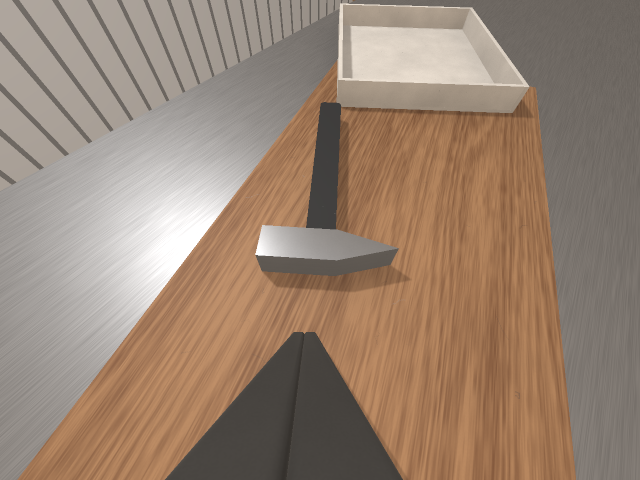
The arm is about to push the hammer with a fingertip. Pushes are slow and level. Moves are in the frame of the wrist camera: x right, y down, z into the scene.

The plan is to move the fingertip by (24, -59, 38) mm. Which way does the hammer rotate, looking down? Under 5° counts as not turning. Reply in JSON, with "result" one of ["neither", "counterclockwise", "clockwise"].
{"result": "counterclockwise"}

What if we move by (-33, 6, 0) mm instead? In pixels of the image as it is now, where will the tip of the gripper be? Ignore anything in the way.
(240, 351)

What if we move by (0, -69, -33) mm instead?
(299, 193)

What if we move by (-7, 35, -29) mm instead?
(282, 456)
